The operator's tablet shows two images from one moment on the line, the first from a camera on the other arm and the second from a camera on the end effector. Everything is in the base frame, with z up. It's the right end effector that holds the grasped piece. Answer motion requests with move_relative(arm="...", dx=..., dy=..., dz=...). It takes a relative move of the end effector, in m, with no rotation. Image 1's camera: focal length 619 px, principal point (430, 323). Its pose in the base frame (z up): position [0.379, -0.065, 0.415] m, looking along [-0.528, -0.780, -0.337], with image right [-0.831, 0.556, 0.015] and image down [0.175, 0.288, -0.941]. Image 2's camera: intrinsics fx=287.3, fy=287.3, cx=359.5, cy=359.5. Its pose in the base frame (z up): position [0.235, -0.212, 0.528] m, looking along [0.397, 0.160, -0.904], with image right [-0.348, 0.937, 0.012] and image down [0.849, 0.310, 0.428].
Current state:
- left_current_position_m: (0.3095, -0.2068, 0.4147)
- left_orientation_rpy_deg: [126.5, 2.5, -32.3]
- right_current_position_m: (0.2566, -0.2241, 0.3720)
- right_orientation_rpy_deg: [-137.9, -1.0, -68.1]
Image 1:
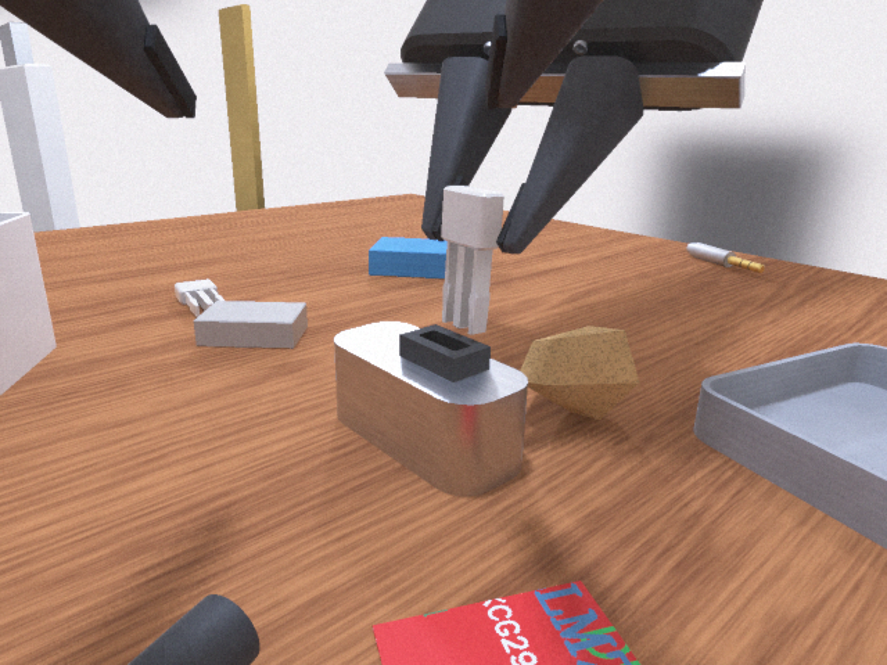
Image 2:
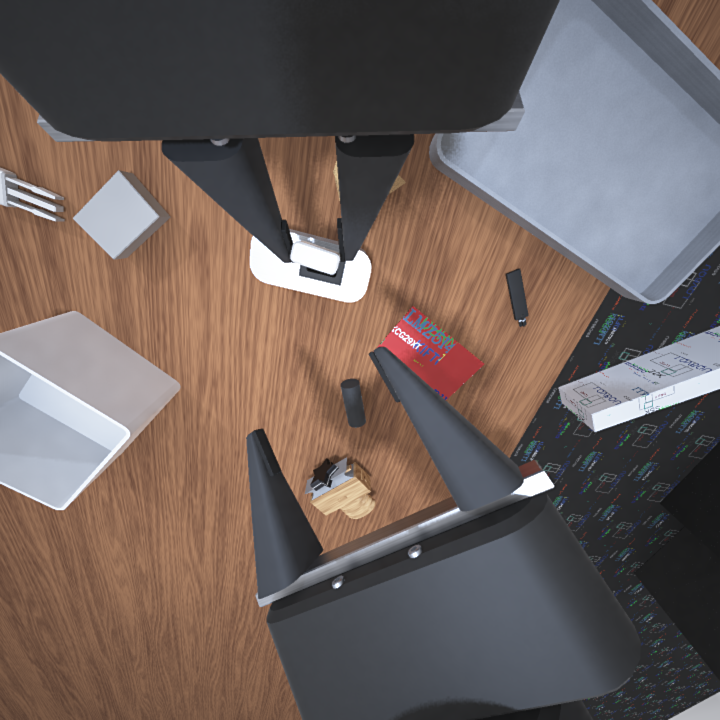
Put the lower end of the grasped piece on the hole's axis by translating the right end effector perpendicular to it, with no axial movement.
move_relative(arm="right", dx=0.0091, dy=0.0014, dz=0.0000)
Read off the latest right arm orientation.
[-137.9, -1.0, -68.1]
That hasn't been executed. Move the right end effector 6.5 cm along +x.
move_relative(arm="right", dx=0.0650, dy=0.0000, dz=0.0000)
